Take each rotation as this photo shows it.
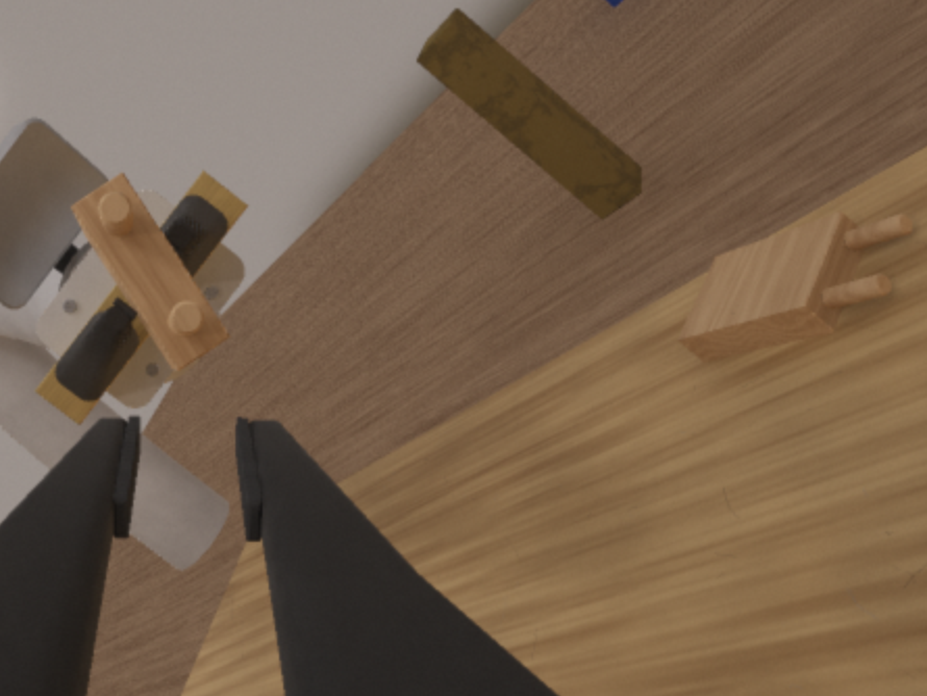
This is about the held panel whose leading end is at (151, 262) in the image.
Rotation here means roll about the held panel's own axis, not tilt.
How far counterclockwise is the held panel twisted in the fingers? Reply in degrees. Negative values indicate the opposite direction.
-19
